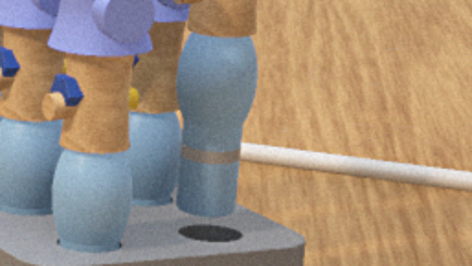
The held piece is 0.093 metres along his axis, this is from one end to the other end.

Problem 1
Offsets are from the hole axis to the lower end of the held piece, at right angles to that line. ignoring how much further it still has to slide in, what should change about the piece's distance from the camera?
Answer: make it closer
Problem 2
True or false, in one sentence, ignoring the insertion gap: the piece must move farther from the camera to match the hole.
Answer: False, it must not move farther from the camera.
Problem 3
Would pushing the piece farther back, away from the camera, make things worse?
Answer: Yes
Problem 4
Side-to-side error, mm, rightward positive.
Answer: -1.6 mm
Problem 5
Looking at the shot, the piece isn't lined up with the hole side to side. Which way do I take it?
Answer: Right
